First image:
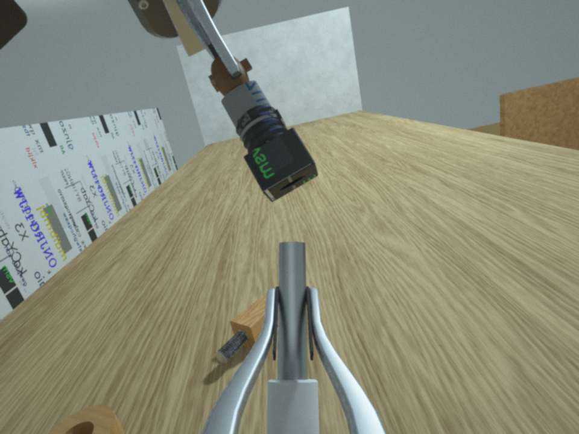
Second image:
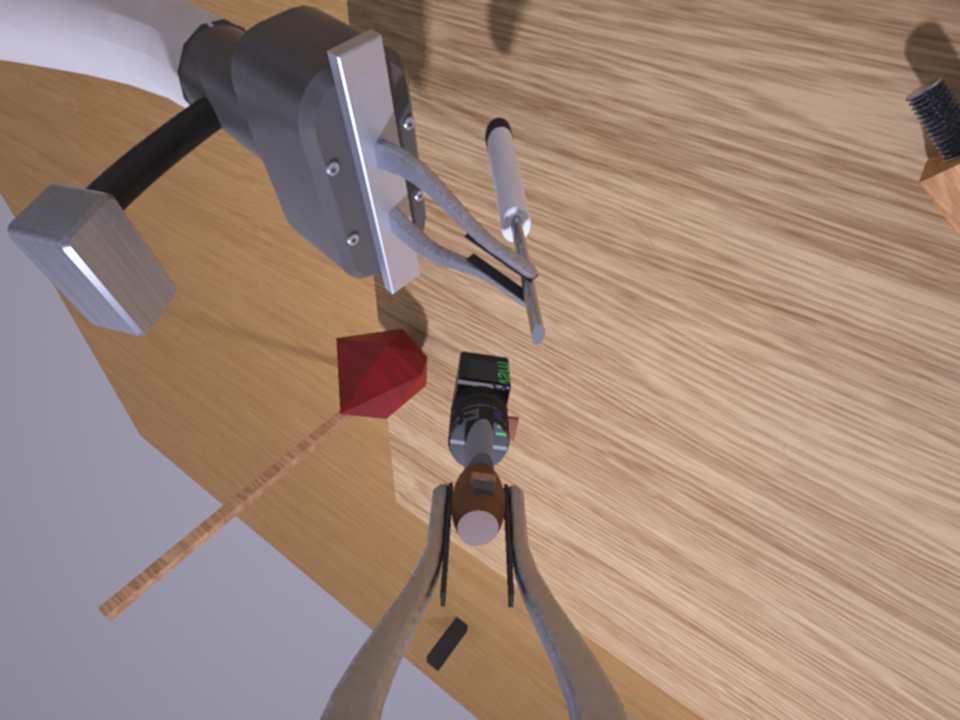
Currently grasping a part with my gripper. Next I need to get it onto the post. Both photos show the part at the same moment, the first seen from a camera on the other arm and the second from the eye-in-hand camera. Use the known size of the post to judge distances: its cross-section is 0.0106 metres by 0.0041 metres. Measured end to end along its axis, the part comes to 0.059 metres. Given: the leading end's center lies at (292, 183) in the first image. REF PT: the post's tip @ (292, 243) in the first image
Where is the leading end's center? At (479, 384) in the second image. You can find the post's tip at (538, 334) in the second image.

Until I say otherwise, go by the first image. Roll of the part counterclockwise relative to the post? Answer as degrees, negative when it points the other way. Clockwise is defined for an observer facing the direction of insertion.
-12.2
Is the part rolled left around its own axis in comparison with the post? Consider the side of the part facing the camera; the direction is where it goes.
Yes
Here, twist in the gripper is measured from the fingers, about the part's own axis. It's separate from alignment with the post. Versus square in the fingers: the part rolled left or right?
Left
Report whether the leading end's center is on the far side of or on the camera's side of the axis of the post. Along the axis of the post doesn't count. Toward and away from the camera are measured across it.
Camera's side
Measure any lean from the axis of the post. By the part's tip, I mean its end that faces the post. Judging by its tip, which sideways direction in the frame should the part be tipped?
Left
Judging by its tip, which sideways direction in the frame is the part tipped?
Right
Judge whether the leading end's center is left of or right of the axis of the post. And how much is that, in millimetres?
0 mm
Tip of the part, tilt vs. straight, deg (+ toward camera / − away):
-5.7°
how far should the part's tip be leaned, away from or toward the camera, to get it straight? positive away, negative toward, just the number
-5.7°
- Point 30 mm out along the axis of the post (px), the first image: (292, 176)
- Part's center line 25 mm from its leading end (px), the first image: (260, 129)
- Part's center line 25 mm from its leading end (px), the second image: (478, 432)
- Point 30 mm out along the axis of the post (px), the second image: (555, 419)
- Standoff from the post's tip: 16 mm
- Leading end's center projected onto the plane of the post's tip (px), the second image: (474, 341)
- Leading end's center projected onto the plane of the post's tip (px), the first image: (292, 225)
